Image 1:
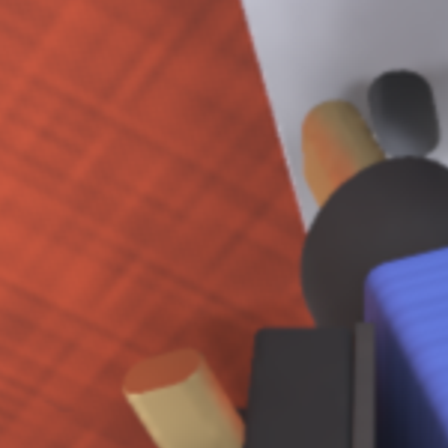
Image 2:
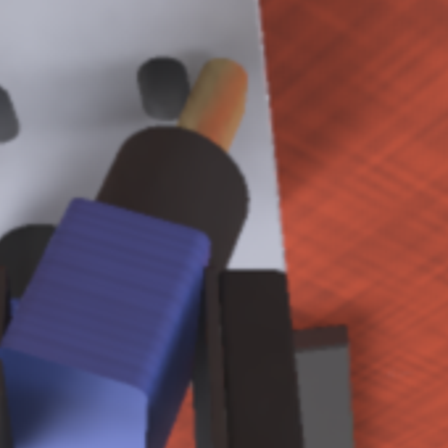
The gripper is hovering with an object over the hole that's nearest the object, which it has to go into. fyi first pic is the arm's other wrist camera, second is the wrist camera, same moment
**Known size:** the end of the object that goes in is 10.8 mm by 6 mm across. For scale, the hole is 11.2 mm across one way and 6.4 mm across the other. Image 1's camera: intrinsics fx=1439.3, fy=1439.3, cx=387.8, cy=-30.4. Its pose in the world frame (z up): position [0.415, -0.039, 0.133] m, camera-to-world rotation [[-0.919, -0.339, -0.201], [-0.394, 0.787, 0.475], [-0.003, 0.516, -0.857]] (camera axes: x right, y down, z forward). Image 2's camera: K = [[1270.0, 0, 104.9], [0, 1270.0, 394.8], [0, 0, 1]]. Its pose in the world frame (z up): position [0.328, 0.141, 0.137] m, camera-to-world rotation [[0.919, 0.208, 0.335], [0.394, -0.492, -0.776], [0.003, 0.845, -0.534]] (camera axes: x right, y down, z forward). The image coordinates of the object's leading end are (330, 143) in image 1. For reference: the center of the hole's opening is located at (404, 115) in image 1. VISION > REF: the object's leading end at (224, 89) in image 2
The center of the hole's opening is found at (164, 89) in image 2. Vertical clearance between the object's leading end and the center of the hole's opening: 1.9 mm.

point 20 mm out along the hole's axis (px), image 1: (406, 256)
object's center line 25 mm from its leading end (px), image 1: (424, 313)
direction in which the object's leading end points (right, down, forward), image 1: [-0.34, -0.47, 0.82]
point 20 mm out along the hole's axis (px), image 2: (169, 212)
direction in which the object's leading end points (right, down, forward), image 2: [0.34, -0.81, 0.48]
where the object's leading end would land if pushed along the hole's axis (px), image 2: (223, 78)
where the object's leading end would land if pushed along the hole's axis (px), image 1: (331, 131)
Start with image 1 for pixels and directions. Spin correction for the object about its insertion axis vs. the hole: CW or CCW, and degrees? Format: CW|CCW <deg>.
CCW 10
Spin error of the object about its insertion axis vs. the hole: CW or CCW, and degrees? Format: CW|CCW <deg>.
CW 10
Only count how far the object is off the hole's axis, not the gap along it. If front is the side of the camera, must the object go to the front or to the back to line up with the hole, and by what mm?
To the front, 2.1 mm.
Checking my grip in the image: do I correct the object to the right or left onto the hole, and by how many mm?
Right, 7.2 mm
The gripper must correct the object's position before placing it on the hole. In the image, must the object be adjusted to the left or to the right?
To the right
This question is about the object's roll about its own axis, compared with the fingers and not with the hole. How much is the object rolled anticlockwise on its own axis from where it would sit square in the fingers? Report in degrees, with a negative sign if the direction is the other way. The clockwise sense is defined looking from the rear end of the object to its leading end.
0
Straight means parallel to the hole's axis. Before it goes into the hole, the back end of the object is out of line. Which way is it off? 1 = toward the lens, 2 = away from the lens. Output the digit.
1
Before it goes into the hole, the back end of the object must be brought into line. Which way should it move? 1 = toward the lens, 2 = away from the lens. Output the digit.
2
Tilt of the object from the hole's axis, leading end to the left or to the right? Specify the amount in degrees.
left, 20°
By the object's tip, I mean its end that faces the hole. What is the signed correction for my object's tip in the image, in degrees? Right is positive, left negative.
20°
